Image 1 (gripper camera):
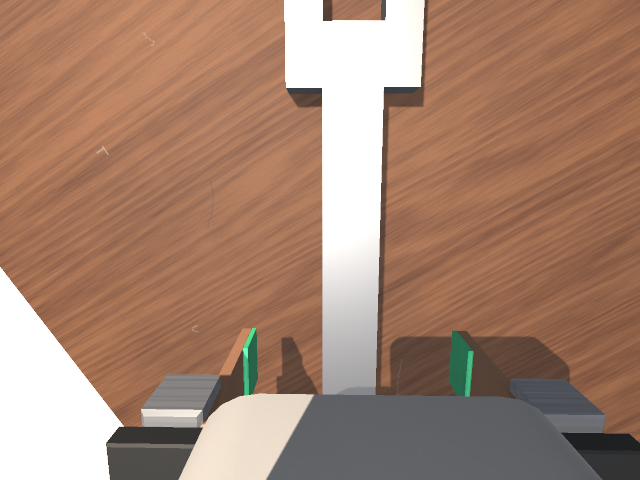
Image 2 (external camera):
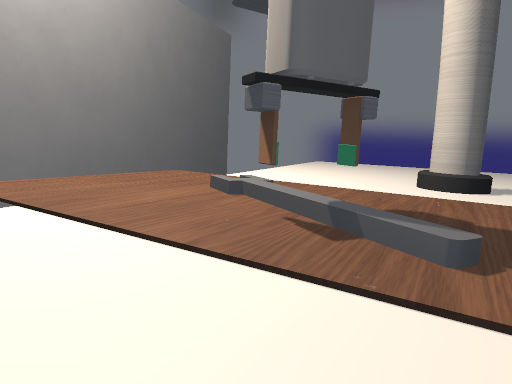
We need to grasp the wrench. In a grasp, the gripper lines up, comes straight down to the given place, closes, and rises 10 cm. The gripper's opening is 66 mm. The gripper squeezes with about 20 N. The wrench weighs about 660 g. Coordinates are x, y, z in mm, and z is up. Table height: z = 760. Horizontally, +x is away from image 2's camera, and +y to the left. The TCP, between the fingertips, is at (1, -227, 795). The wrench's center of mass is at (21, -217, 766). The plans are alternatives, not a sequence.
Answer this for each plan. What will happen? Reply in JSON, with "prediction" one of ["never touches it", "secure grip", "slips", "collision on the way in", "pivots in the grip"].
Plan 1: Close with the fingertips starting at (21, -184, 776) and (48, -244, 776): {"prediction": "never touches it"}
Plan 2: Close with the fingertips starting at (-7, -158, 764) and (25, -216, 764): {"prediction": "collision on the way in"}
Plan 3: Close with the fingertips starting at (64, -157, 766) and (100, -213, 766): {"prediction": "pivots in the grip"}
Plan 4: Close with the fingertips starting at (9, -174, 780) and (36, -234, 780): {"prediction": "never touches it"}
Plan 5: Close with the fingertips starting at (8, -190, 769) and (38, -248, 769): {"prediction": "secure grip"}
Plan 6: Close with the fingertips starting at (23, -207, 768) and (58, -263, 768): {"prediction": "collision on the way in"}
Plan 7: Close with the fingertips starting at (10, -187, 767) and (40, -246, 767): {"prediction": "secure grip"}
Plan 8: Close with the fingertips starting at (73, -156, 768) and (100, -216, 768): {"prediction": "pivots in the grip"}
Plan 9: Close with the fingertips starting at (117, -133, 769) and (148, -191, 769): {"prediction": "pivots in the grip"}
